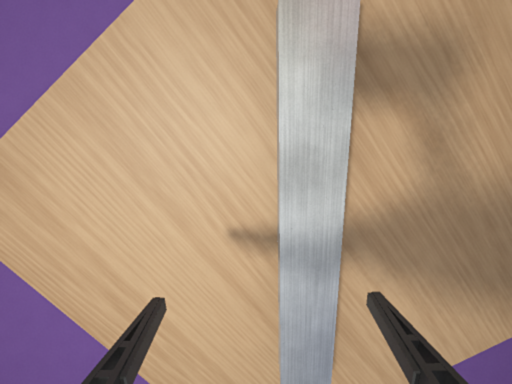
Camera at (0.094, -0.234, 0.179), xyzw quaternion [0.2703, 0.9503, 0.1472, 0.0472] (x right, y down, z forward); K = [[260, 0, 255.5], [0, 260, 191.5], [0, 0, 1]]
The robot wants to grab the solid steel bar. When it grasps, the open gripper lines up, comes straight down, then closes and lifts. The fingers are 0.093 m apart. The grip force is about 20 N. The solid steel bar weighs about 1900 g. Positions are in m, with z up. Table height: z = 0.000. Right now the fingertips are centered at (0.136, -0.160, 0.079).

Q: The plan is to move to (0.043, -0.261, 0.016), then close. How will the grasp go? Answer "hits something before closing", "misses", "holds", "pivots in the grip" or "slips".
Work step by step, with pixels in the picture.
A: Open fingertips: (226, 17) and (399, 9)
Their height above the table: 0.016 m
Way in: clear.
The fingers overlap it by 0.005 m from their tips.
Width at the pads: 0.041 m
Once gripped, the pads press on it head-on.
Weight: about 1900 g
Center of mass: (308, 233), 0.134 m horizontally from the middle of where it's gripped
That's more twist than the pads can resist.
Answer: pivots in the grip
